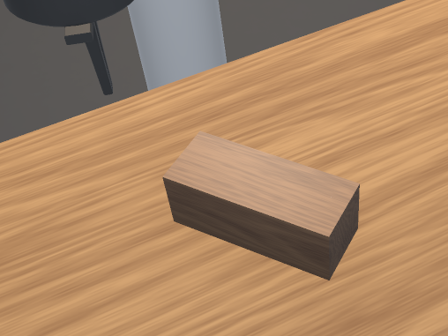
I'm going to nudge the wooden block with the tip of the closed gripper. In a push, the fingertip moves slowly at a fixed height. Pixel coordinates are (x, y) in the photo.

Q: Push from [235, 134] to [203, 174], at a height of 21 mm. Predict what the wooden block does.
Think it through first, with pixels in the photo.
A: In the photo, it goes mostly down.
The center of mass is at [262, 203].
The push's line passes left of the center of mass.
Pushing down, left of the center of mass, turns it counterclockwise.
Answer: It slides, and turns counterclockwise by about 15° (seen from above).
